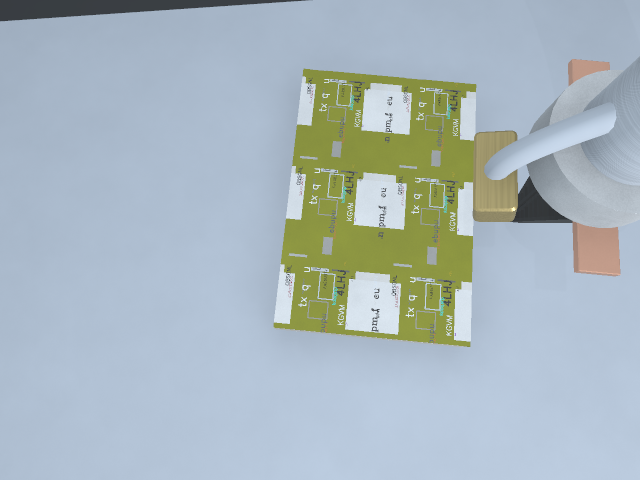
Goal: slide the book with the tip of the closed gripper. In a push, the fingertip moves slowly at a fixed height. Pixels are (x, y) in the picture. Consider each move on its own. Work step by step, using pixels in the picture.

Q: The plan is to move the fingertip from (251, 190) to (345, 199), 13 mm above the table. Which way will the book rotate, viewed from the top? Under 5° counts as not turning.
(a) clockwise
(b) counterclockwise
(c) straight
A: Center of mass: (379, 202)
The line of the push goes through the center of mass.
That leaves almost no lever to turn it.
Answer: c

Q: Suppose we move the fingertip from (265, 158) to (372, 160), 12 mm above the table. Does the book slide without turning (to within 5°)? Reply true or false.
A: Center of mass: (379, 202)
Looking along the push, its line passes 37 mm left of the center of mass.
Pushing on the left turns it clockwise.
Answer: false

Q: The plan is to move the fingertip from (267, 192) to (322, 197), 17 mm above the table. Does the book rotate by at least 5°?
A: Center of mass: (379, 202)
Looking along the push, its line passes 2 mm right of the center of mass.
That leaves almost no lever to turn it.
Answer: No

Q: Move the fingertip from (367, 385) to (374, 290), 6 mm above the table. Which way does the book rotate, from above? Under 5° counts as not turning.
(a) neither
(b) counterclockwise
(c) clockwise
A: Center of mass: (379, 202)
Looking along the push, its line passes 2 mm right of the center of mass.
That leaves almost no lever to turn it.
Answer: a

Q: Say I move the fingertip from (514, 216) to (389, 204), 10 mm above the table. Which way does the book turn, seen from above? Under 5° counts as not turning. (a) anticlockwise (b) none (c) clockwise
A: Center of mass: (379, 202)
The line of the push goes through the center of mass.
That leaves almost no lever to turn it.
Answer: b
